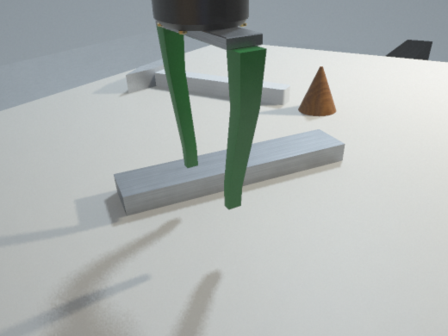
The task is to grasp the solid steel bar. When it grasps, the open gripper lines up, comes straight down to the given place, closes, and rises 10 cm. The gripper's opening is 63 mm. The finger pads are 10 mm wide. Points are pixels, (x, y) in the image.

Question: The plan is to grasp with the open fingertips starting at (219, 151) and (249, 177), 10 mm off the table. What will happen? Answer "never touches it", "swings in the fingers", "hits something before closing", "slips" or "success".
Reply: success
